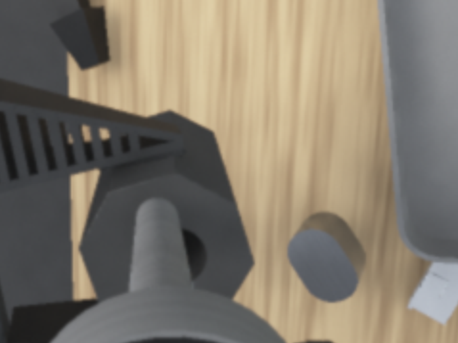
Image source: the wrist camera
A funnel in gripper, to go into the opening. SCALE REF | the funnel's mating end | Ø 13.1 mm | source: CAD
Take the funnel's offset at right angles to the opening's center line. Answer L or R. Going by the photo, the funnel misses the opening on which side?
L

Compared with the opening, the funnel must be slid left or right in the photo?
Right

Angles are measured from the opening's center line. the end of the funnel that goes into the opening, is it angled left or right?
left

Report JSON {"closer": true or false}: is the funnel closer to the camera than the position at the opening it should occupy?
{"closer": true}
